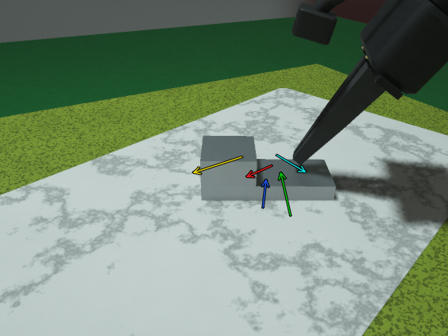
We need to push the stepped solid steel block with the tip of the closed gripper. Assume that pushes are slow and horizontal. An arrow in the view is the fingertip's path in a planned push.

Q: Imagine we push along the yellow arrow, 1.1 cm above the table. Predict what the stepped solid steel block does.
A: It slides, and turns counterclockwise by about 50° (seen from above).
